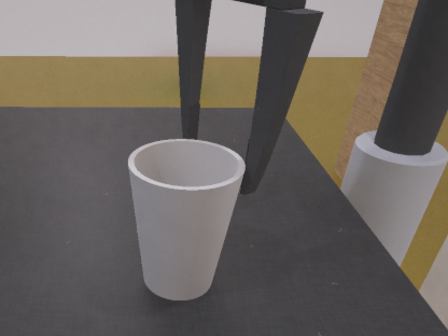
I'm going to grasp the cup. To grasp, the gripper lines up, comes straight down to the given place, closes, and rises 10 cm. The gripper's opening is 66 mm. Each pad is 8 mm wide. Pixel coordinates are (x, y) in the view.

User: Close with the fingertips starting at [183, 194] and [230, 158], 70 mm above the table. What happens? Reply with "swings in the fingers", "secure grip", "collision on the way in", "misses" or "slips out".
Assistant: secure grip
